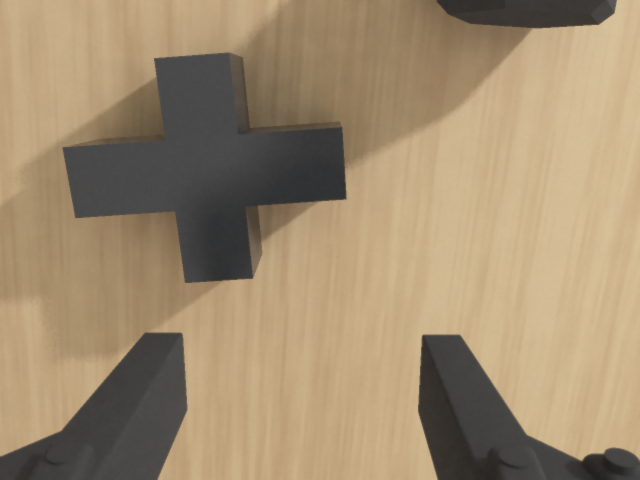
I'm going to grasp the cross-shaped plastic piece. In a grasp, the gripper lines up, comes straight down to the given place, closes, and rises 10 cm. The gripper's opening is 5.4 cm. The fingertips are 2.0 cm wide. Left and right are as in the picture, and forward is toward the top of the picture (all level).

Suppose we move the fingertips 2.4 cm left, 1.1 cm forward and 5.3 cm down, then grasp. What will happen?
It's held firmly, and lifts cleanly.

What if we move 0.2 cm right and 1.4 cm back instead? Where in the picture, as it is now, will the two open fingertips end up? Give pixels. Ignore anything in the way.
(198, 425) and (427, 427)

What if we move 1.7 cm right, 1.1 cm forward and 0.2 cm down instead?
(256, 325) and (493, 327)

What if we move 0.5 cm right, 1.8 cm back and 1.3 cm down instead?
(218, 413) and (426, 415)

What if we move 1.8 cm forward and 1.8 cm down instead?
(197, 272) and (411, 273)

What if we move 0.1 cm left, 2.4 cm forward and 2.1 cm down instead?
(194, 247) and (407, 248)

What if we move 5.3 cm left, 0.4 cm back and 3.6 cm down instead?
(32, 326) and (216, 328)

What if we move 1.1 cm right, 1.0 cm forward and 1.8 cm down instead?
(243, 303) and (454, 305)

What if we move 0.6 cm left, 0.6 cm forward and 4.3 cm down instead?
(195, 285) and (376, 287)
